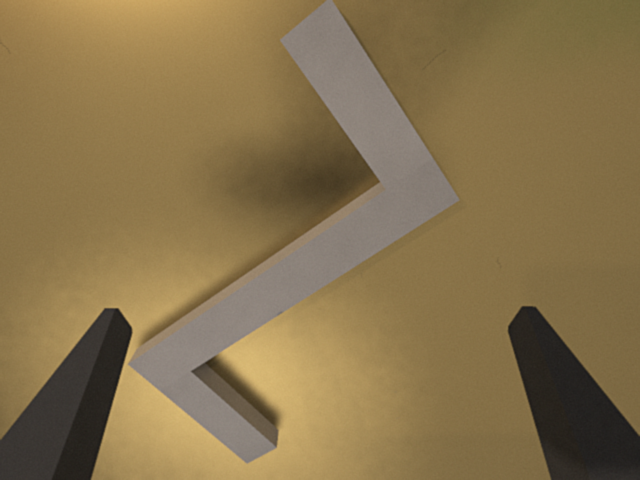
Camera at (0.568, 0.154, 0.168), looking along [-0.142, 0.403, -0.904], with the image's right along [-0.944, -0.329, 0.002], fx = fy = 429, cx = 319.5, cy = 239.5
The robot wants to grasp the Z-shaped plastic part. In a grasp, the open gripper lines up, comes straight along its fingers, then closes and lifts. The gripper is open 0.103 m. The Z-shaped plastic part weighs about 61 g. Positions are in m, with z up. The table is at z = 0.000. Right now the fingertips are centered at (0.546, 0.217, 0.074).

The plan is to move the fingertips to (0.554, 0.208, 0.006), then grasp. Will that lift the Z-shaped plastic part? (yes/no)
no

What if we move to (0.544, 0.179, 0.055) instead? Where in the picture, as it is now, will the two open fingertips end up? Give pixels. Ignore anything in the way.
(179, 169) and (562, 167)

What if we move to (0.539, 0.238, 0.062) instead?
(154, 354) and (484, 352)

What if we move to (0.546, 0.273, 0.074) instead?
(99, 456) and (423, 455)
